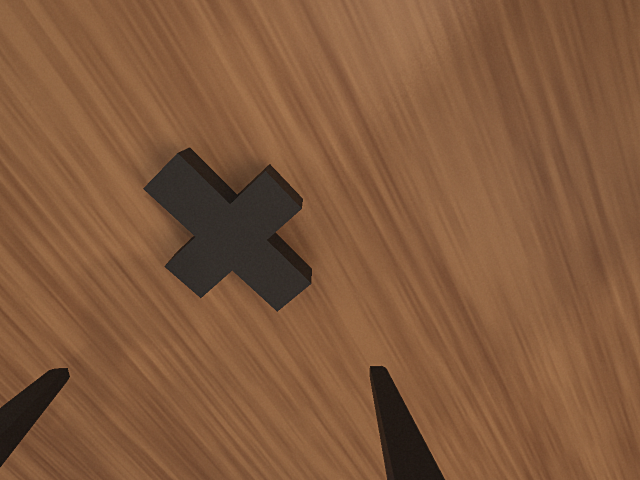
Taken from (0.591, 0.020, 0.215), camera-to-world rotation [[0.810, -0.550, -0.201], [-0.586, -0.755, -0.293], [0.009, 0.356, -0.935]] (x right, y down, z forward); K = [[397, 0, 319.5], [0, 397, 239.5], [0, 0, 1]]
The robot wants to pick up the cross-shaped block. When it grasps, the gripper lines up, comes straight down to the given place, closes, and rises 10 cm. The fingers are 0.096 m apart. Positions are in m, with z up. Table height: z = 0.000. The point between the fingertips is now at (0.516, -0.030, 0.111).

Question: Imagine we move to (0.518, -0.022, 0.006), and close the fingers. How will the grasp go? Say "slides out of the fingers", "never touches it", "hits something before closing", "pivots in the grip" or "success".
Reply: success

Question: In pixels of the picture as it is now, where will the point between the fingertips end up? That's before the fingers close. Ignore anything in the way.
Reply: (255, 237)

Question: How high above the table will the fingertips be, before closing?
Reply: 0.006 m

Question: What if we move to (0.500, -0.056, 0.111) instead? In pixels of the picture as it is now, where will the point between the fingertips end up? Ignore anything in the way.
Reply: (233, 444)

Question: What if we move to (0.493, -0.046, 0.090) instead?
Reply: (213, 391)

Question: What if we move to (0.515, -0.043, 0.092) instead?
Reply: (251, 362)

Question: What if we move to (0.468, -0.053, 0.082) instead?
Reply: (184, 416)
